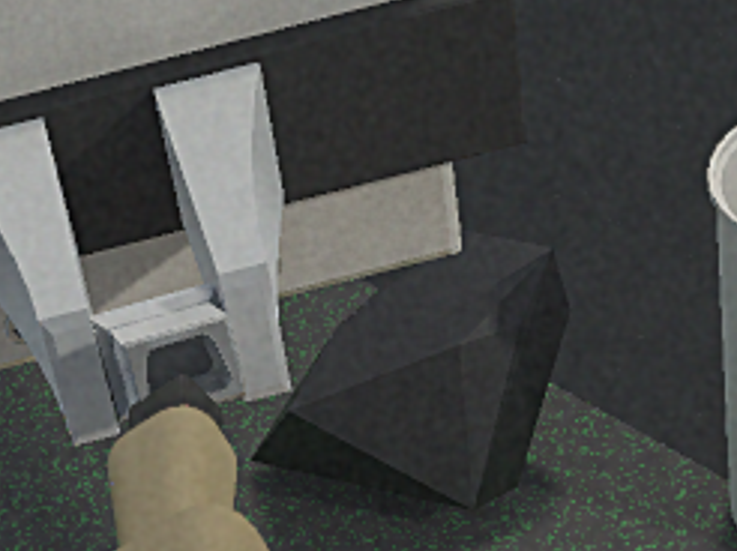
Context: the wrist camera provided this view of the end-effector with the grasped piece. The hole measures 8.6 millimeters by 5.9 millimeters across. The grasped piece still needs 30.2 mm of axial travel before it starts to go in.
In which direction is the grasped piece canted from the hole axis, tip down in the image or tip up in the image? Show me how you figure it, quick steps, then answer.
Tip at [171, 413]
30 mm back along its center line: [173, 529]
If it were straight, that would be at [214, 466]
The difference has a component of 63.7 px down in the image
At about 14.06 px/mm, that's 63.7 / 14.06 = 4.5 mm
Its rear end leans asin(4.5 / 30) = 9° that way, so its tip points up in the image
So: Up
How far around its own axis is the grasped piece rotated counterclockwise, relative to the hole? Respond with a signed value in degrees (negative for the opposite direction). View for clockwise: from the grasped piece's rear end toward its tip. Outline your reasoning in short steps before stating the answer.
Across its tip, its midline runs from [134, 436] to [208, 389]
Matched to the hole, that would run from [128, 423] to [213, 402]
So it's rolled about 19° counterclockwise
So: 19
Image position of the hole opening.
[185, 369]
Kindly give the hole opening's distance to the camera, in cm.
19.3 cm
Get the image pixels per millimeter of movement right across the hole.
9.9
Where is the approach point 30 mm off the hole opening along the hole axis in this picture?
[223, 405]
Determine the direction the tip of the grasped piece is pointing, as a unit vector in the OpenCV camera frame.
[-0.01, -0.38, 0.92]
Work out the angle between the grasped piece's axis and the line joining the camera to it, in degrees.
16
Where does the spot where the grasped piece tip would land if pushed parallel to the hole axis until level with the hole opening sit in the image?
[141, 375]
